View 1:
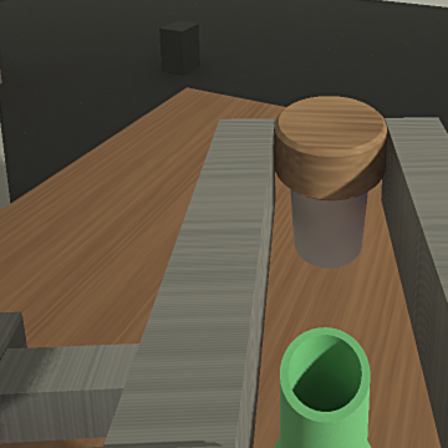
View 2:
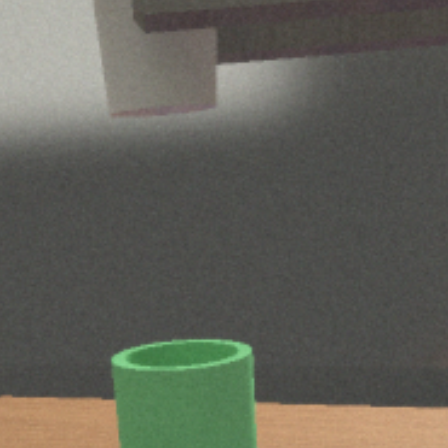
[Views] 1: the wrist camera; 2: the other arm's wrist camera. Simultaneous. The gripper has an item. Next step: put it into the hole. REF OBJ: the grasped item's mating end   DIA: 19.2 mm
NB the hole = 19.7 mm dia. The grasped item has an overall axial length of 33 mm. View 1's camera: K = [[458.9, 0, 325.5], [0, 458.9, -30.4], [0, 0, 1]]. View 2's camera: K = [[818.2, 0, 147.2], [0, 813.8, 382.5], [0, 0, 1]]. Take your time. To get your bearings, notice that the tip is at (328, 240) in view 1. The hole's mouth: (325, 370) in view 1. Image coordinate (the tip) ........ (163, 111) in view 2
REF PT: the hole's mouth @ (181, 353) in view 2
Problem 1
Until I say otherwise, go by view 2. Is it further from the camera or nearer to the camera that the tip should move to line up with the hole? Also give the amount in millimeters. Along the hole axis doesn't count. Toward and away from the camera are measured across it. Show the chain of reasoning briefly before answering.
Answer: View 2: tip at (163, 111), hole at (181, 353)
View 1: tip at (328, 240), hole at (325, 370)
Let g be the gap along the axis, d the offset away from view 2's camera, and s the offset to the right in view 2
s ≈ -0.1 mm
In view 2 it looks 39.2 mm out along the axis: 0.98 g + 0.2 d = 39.2
In view 1 it looks 0.0 mm across the axis (right is positive): 1.0 d + 0.04 s = 0.0
Solving: g = 40.0 mm, d = 0.0 mm
=> 0.0 mm
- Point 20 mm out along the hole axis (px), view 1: (326, 307)
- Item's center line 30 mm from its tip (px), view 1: (330, 130)
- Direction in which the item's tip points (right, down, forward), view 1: [-0.02, 0.98, 0.19]
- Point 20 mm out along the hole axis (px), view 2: (172, 236)
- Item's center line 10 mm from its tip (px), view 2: (158, 44)
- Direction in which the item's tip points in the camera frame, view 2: [0.08, 0.97, 0.24]
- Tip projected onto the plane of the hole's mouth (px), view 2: (181, 353)
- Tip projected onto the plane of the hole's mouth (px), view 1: (325, 370)
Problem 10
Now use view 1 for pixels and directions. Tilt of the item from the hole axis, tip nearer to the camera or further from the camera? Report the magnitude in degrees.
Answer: 0°
